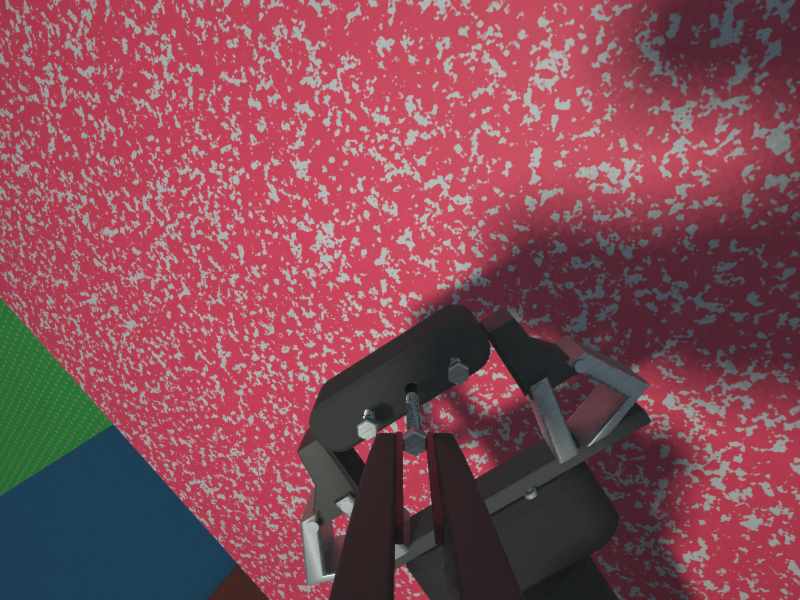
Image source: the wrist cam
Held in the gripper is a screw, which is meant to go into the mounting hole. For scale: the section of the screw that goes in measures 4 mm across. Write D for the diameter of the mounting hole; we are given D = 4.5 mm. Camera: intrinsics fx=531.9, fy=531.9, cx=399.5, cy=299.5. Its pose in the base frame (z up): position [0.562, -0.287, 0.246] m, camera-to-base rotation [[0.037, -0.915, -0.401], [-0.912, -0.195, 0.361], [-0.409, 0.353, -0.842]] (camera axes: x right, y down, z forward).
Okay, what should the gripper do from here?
It's lined up and straight, so push it straight in.
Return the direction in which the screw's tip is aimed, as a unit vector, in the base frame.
[-0.21, 0.39, -0.90]
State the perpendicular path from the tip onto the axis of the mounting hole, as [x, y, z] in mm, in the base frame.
[0.0, 0.0, 0.0]
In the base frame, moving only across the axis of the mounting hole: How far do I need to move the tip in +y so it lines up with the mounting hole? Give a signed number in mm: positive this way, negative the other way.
0
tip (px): (412, 397)
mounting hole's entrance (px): (411, 389)
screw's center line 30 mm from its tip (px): (414, 441)
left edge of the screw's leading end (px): (406, 397)
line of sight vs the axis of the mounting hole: 21 degrees
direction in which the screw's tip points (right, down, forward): [0.00, -0.20, 0.98]
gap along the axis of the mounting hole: 7 mm
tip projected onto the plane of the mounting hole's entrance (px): (411, 389)
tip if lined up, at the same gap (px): (412, 397)
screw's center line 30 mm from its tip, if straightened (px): (414, 441)
